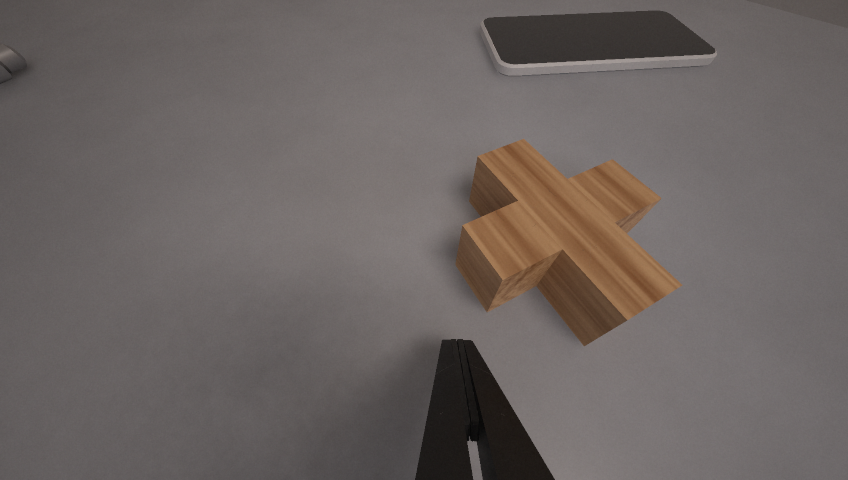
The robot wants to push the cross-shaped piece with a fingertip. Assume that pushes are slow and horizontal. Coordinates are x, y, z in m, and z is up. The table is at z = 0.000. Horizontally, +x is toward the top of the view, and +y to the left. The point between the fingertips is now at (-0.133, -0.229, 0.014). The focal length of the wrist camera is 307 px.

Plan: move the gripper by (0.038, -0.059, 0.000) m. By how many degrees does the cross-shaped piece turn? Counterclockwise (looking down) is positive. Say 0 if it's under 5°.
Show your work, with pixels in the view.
The push goes from (456, 345) to (602, 245).
In the view, it goes mostly right.
The center of mass is at (551, 233).
The push's line passes below the center of mass.
Pushing right, below the center of mass, turns it counterclockwise.
Answer: 33
